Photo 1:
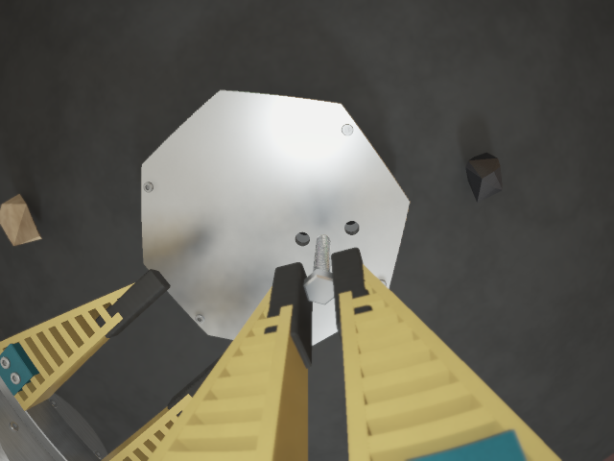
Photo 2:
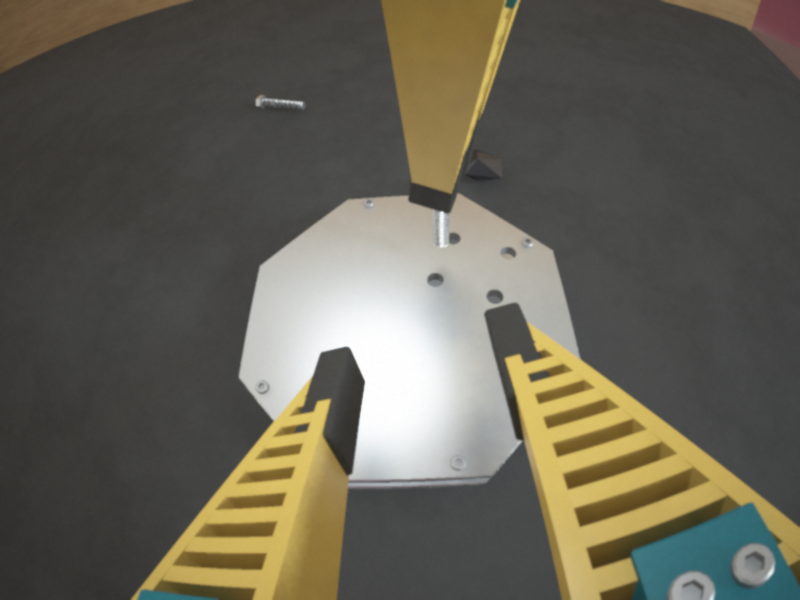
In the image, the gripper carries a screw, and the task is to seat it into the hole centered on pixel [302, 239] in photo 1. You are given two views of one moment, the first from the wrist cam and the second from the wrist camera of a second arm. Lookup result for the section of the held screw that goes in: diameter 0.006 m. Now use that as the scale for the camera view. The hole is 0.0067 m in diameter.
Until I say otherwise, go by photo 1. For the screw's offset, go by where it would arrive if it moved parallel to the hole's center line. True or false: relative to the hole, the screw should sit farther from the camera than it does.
True

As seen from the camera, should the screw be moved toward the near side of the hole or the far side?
far

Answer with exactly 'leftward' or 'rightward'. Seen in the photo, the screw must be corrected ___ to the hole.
leftward

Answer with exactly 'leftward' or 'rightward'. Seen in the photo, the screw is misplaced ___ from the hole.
rightward

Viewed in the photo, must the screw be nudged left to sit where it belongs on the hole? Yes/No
Yes
